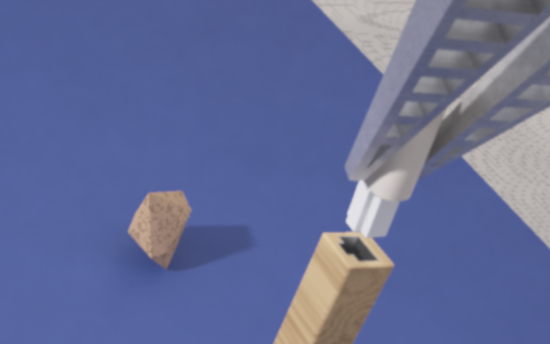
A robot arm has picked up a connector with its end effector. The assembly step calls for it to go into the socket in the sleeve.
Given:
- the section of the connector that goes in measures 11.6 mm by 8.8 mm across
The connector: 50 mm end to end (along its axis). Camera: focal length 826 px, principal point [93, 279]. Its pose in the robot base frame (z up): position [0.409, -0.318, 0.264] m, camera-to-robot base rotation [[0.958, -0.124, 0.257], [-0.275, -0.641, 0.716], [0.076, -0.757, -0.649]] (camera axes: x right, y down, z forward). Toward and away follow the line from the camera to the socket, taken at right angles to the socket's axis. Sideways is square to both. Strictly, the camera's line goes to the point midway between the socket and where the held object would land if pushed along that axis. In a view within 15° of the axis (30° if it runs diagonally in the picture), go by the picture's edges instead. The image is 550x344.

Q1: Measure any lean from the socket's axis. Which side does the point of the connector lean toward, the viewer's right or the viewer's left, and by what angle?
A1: The viewer's right, 4°
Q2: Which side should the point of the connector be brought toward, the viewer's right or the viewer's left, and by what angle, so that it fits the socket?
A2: The viewer's left, 4°
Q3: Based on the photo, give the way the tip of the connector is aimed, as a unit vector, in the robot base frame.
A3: [-0.02, 0.01, -1.00]
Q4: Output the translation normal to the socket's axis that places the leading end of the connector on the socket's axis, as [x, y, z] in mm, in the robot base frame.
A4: [1.3, 0.0, -0.2]
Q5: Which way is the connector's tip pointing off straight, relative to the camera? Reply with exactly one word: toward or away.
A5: away
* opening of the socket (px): [358, 248]
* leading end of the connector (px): [365, 225]
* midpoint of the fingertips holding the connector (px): [380, 174]
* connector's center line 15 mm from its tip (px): [382, 184]
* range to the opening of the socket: 26.5 cm
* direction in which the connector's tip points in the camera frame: [-0.09, 0.76, 0.65]
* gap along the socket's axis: 8.7 mm
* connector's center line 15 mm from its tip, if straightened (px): [386, 183]
